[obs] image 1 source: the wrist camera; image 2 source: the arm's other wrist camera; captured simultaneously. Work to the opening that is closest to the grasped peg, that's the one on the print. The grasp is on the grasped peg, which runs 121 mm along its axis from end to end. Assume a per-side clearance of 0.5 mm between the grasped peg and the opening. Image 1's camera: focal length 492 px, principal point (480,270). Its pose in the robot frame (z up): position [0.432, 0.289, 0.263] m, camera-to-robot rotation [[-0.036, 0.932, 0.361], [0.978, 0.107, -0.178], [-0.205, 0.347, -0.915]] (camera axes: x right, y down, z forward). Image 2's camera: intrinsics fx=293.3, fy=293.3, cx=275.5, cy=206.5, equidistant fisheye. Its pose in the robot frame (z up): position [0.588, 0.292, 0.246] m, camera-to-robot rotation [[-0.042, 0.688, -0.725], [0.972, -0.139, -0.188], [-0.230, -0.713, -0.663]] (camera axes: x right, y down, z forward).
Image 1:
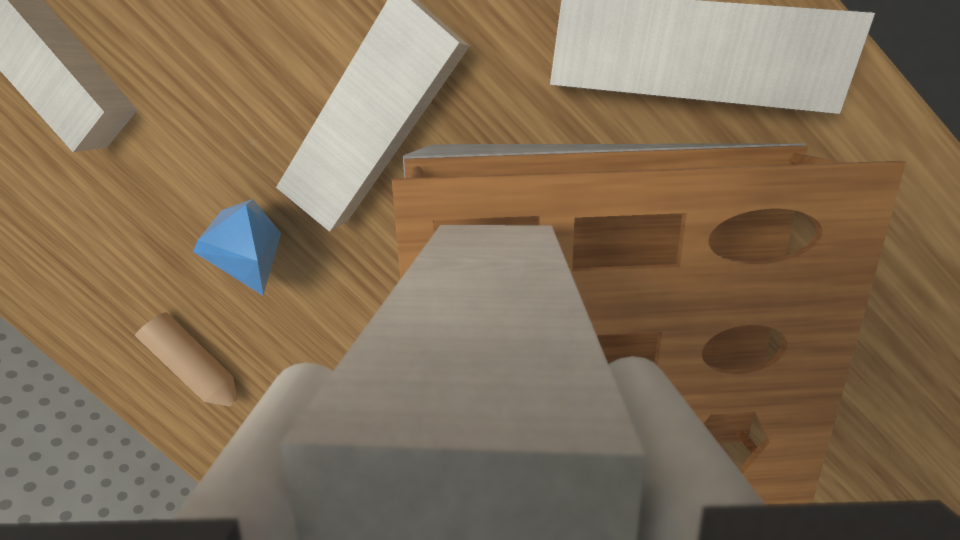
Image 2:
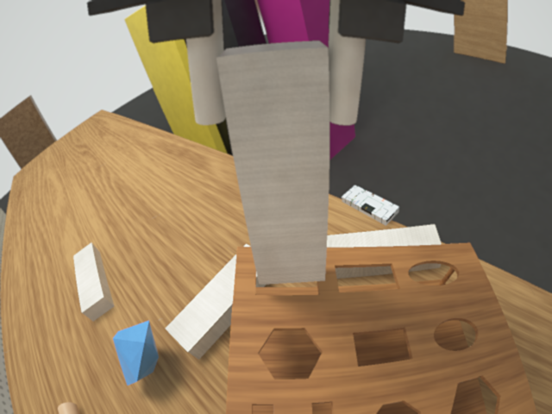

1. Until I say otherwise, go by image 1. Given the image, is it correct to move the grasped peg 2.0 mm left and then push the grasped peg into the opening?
Not yet. Tilt the grasped peg's tail end 6° right and 6° to the far side, pivoting on its tip. Then make that move, and push it straight in.
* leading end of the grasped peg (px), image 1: (495,257)
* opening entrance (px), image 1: (487,248)
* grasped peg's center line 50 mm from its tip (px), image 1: (489,308)
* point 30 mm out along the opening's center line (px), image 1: (494,278)
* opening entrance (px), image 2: (286,279)
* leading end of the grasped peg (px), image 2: (291,267)
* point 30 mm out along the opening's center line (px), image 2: (290,248)
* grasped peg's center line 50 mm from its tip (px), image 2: (285,200)
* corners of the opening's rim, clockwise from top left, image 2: (256,263), (315,264), (319,294), (255,295)
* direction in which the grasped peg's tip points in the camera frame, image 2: [0.09, 0.78, 0.62]
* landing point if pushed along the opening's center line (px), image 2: (289,278)
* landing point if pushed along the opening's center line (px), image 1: (492,247)
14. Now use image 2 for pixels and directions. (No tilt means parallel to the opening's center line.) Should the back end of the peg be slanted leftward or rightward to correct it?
It should be slanted rightward.
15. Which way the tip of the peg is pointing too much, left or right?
It points too much to the right.
